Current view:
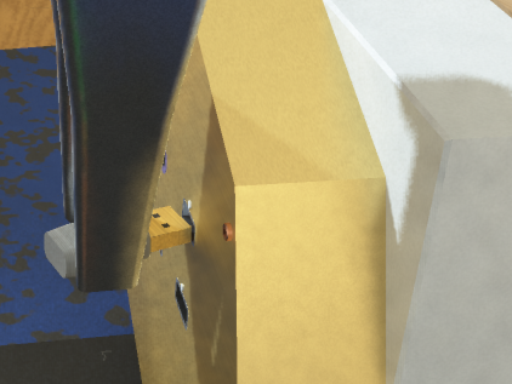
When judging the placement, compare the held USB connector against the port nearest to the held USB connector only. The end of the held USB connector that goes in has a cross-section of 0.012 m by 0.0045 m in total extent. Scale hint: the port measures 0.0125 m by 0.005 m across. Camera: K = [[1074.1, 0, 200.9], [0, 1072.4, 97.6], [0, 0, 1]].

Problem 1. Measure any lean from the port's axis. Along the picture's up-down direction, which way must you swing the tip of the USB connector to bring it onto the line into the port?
Downward

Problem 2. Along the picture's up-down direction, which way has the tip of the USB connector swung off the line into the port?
Upward

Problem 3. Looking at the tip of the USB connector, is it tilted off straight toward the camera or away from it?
Away

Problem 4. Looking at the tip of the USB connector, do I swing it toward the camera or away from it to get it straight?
Toward

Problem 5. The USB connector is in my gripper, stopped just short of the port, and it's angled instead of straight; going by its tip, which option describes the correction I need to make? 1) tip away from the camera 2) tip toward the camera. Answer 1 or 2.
2

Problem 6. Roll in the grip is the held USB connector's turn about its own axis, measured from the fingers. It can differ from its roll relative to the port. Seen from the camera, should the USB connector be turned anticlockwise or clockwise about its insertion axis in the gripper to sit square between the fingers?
Clockwise
